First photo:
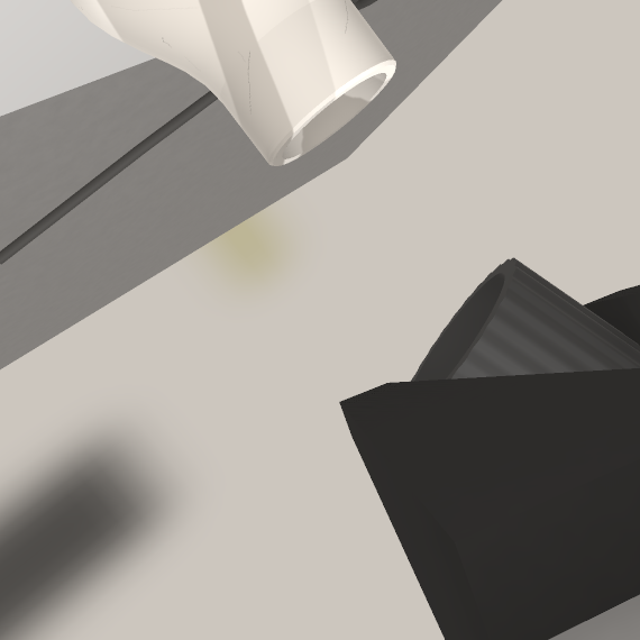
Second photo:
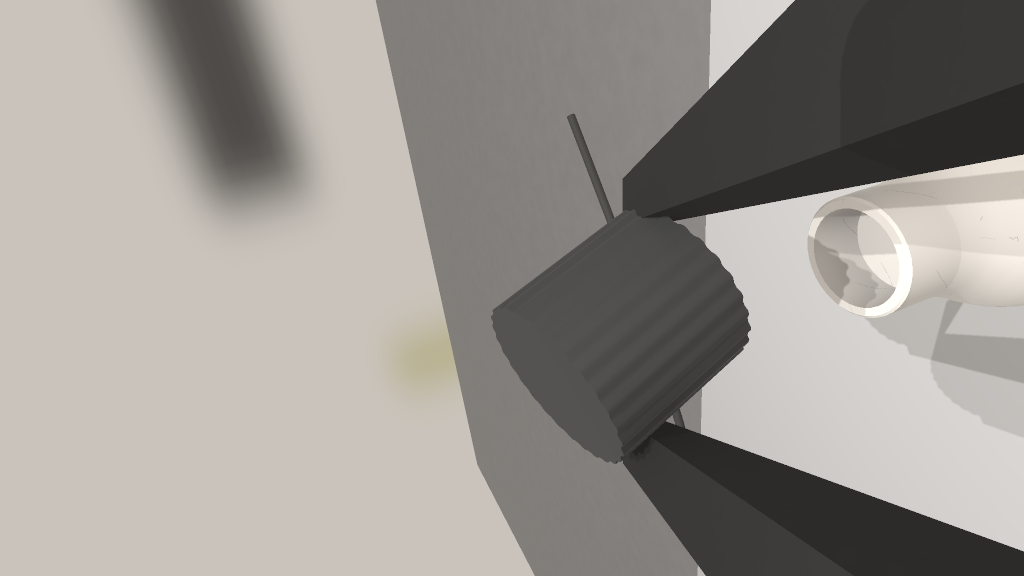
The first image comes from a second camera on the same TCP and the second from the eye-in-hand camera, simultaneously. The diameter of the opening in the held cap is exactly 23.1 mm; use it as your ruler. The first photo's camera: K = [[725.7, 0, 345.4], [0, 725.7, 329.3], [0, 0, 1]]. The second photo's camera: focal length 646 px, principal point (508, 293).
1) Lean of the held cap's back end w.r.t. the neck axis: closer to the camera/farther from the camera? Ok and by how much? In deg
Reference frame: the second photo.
closer, 1°
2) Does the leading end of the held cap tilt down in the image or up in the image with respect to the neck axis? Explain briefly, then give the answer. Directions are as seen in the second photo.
Leading end at (674, 285)
20 mm back along its center line: (580, 362)
If it were straight, that would be at (559, 325)
The difference has a component of 42.9 px down in the image
At about 6.85 px/mm, that's 42.9 / 6.85 = 6.3 mm
Its back end leans asin(6.3 / 20) = 18° that way, so its leading end points up in the image
So: up
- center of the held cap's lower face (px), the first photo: (452, 343)
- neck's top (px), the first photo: (334, 117)
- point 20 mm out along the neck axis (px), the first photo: (424, 237)
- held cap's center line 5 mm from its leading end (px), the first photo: (482, 364)
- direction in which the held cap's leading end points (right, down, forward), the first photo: [-0.83, -0.56, -0.04]
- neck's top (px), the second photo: (853, 258)
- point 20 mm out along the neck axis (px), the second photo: (757, 294)
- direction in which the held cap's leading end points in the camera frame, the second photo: [0.76, -0.57, 0.29]
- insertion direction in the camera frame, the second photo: [0.92, -0.30, 0.26]
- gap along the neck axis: 33.7 mm
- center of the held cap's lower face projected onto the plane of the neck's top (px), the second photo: (844, 226)
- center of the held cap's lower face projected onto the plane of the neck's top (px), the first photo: (300, 142)
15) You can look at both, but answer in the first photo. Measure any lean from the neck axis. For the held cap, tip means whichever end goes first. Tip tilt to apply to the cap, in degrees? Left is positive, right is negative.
-18°
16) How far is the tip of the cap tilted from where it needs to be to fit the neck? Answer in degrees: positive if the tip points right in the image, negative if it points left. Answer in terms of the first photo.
-18°
